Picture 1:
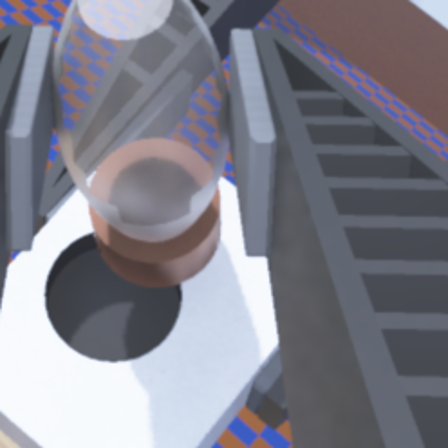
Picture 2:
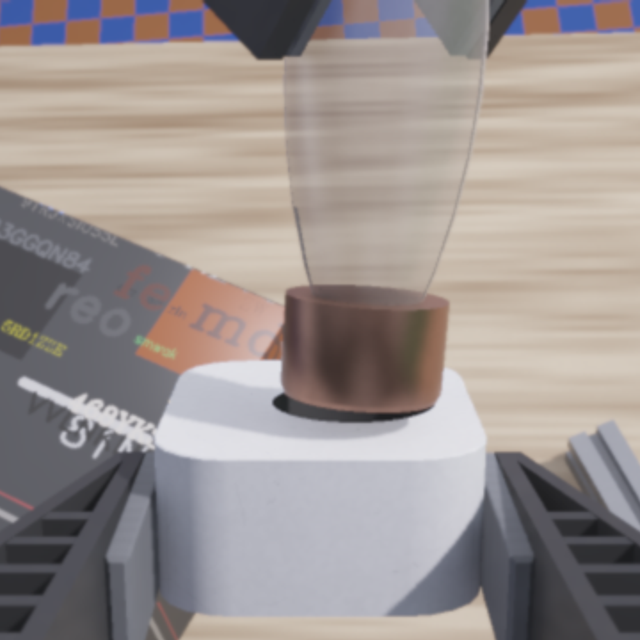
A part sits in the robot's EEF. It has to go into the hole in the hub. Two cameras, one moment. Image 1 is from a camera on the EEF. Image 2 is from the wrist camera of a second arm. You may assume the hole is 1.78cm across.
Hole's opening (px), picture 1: [113, 294]
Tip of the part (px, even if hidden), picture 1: [158, 228]
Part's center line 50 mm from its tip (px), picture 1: [131, 42]
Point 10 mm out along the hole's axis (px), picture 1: [112, 268]
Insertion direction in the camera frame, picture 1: [0.02, 0.47, 0.88]
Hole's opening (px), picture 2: [353, 401]
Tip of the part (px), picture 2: [360, 394]
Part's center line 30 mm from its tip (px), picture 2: [383, 86]
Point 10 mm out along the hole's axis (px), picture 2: [354, 310]
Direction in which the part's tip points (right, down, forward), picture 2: [-0.06, 0.96, 0.27]
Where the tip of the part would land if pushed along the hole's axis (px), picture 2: [360, 425]
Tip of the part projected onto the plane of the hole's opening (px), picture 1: [157, 237]
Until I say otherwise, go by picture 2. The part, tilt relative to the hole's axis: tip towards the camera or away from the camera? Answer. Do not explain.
Towards
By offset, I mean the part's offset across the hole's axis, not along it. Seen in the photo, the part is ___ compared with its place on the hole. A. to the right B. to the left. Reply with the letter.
A
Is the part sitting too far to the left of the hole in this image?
No
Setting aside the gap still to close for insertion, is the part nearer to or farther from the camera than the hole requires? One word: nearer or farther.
nearer
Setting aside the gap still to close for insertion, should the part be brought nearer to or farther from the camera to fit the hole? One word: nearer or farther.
farther
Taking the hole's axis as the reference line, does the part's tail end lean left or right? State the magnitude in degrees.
Right, 3.6°
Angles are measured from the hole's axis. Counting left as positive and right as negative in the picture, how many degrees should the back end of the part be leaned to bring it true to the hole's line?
3.6°
